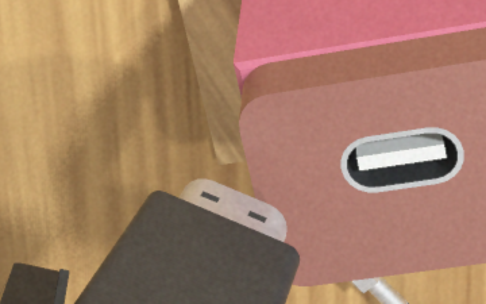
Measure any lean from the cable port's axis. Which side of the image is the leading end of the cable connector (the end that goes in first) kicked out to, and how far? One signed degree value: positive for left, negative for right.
-11°

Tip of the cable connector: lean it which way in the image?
Left

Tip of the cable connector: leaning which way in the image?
Right

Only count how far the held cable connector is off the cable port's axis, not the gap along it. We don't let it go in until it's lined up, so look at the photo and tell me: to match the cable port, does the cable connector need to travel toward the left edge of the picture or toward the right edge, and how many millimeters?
Toward the right edge, 26 mm

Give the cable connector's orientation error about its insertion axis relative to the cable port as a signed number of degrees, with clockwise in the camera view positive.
28°

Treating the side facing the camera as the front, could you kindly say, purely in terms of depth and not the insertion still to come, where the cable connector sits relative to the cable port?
Behind it

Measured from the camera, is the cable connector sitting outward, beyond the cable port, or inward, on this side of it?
Outward

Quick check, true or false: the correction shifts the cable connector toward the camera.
True

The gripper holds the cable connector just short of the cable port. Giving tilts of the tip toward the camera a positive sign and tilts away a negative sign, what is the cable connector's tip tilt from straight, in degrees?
-5°

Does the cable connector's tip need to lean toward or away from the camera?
It needs to lean toward the camera.
